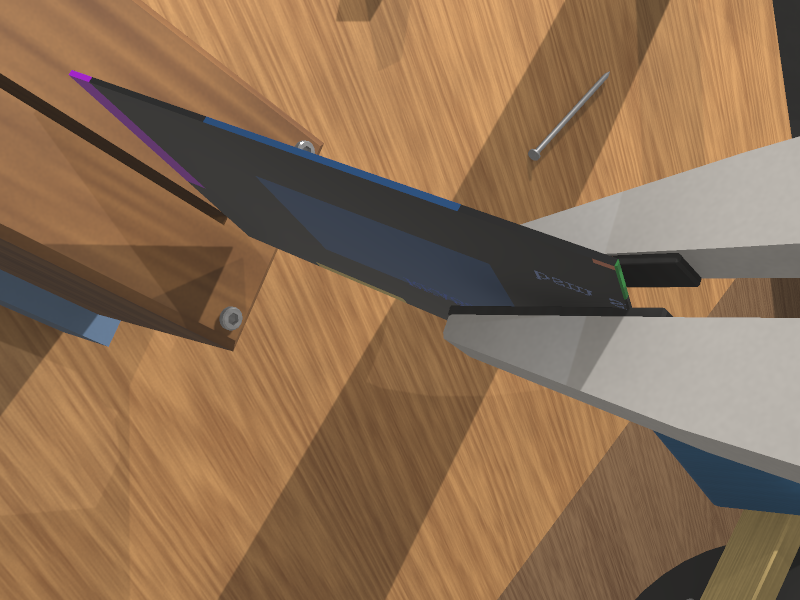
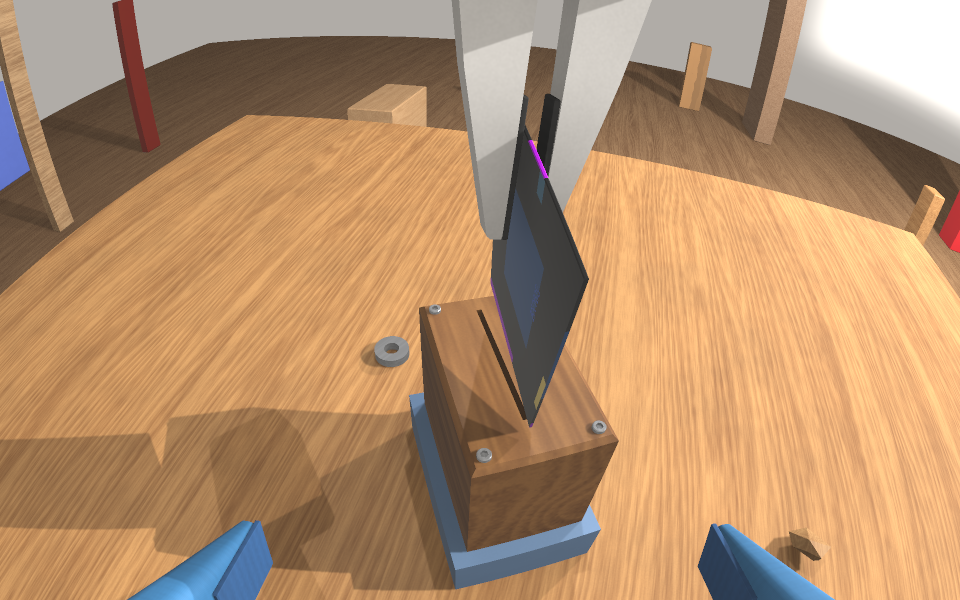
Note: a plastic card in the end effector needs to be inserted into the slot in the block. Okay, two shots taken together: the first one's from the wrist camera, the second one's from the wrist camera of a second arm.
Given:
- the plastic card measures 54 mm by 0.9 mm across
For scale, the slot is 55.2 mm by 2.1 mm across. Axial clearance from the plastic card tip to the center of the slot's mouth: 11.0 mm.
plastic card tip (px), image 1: (173, 165)
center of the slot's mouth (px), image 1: (109, 148)
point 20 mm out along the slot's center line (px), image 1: (167, 146)
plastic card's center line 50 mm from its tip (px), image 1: (409, 258)
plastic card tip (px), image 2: (510, 351)
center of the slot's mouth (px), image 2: (500, 359)
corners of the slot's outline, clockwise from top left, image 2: (476, 310), (481, 309), (528, 418), (522, 419)
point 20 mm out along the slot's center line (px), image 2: (504, 317)
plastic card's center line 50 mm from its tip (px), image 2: (523, 266)
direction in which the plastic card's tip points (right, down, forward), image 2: [-0.01, 0.51, 0.86]
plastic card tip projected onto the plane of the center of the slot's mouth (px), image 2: (507, 373)
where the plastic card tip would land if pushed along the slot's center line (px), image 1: (142, 165)
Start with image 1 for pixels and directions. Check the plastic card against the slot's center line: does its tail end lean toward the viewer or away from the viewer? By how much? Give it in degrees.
away, 12.9°
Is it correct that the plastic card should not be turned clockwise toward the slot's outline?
Yes
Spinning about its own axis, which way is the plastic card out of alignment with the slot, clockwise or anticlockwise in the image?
It's out clockwise.
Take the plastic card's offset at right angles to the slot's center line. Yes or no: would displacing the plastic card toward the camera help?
Yes
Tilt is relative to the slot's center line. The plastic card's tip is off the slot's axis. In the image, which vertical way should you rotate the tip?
Down
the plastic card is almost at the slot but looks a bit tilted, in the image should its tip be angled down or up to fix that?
its tip should be angled down.
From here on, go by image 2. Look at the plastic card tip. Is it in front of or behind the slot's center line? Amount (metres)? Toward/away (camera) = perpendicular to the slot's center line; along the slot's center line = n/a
in front, 0.0062 m
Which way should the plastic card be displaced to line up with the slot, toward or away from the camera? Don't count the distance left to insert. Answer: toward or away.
away
